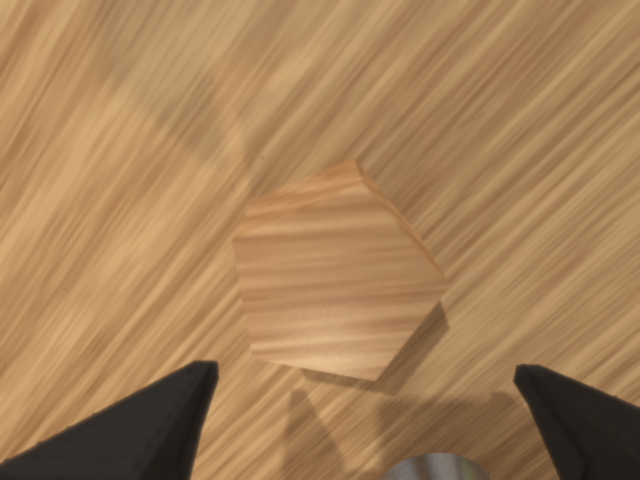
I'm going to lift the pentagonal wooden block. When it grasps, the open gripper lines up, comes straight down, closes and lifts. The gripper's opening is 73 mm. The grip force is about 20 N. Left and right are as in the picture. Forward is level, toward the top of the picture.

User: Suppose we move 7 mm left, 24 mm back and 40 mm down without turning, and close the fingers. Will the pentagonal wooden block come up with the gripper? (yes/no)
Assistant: no

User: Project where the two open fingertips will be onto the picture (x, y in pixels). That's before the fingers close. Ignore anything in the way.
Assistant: [227, 350] and [434, 353]

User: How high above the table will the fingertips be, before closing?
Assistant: 14 mm

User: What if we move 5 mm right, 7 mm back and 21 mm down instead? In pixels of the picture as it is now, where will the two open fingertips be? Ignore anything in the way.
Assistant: [253, 342] and [497, 345]

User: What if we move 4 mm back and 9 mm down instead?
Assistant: [227, 360] and [497, 363]

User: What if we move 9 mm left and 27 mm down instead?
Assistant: [207, 312] and [447, 315]
